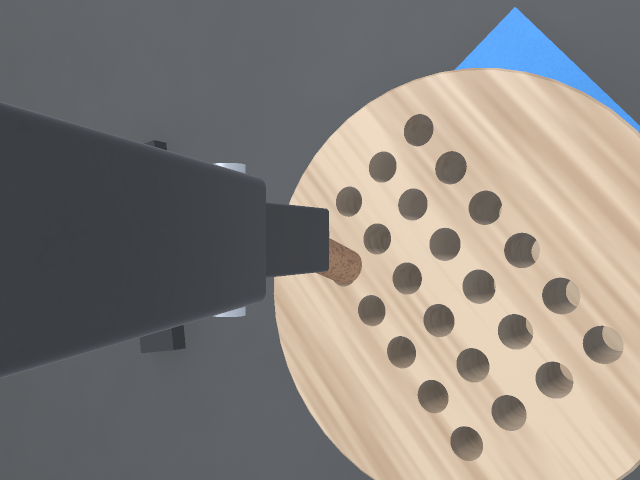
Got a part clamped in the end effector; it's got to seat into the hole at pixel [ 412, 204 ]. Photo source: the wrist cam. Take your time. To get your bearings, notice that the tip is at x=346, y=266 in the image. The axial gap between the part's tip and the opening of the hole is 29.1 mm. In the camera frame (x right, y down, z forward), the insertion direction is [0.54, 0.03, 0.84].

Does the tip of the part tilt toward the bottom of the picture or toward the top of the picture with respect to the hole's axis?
down

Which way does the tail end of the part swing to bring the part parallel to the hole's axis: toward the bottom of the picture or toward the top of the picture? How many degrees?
down, 14°

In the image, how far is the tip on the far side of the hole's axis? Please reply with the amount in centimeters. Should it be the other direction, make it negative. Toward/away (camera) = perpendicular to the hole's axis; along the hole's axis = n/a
0.42

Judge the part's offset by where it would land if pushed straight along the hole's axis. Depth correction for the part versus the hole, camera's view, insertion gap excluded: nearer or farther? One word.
nearer

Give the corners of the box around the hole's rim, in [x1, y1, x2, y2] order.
[398, 188, 427, 220]

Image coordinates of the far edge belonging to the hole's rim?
x=398, y=203

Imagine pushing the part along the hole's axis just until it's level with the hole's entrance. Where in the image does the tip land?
x=395, y=266

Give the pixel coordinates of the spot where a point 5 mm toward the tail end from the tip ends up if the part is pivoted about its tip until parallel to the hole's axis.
x=336, y=267
